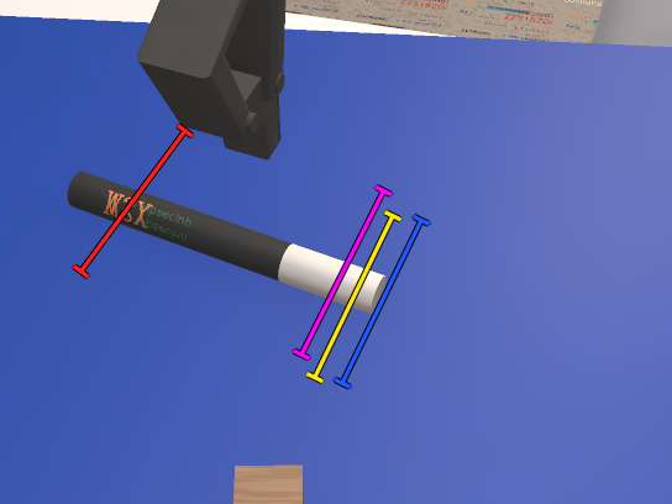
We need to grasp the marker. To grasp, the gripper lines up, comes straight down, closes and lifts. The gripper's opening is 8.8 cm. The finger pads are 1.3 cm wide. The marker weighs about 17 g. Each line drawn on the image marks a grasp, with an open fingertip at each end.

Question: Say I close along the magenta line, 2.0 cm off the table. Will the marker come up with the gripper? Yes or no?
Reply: No
